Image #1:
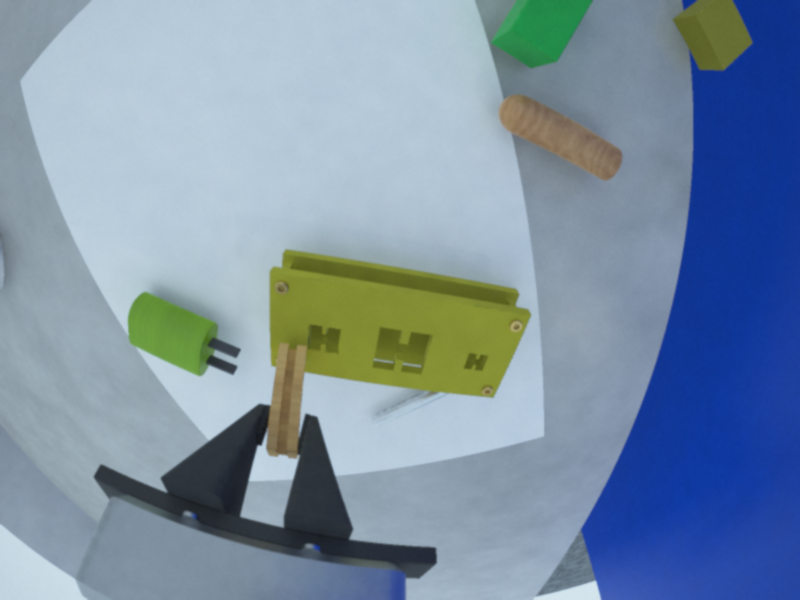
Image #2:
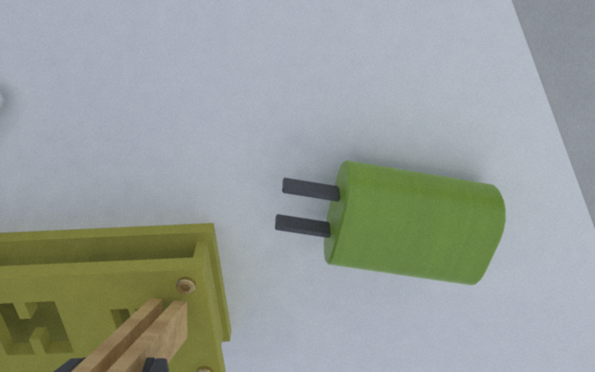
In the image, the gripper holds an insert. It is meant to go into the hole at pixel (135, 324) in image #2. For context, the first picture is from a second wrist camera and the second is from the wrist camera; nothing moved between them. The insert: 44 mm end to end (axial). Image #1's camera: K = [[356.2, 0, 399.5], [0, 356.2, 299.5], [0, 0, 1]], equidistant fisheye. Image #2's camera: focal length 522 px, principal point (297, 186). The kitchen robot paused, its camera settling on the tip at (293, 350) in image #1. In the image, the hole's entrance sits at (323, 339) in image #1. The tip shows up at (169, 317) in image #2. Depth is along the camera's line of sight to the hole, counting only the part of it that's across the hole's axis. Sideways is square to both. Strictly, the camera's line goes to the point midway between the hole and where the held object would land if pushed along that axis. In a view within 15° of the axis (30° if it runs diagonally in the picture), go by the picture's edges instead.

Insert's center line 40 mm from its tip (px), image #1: (283, 444)
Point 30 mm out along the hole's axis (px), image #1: (309, 390)
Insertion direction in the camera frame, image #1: [0.00, -0.50, 0.87]
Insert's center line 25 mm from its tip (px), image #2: (131, 359)
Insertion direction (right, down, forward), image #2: [0.00, -0.50, 0.87]
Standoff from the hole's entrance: 3.5 mm
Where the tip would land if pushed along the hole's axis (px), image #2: (171, 309)
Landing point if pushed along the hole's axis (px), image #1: (295, 345)
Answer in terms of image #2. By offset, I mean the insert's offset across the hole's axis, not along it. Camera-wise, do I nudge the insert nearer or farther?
farther
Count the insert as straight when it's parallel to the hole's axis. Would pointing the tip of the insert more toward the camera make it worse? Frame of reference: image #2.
No
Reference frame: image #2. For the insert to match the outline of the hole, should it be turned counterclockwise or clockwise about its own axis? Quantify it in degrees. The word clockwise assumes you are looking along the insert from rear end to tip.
Counterclockwise, 3 deg
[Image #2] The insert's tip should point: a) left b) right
a
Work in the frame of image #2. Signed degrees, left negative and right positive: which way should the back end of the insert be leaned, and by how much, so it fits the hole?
+14°
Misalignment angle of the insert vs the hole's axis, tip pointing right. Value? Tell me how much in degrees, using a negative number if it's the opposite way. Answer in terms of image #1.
-11
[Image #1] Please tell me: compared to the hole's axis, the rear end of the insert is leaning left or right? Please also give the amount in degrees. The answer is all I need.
Right, 11 deg
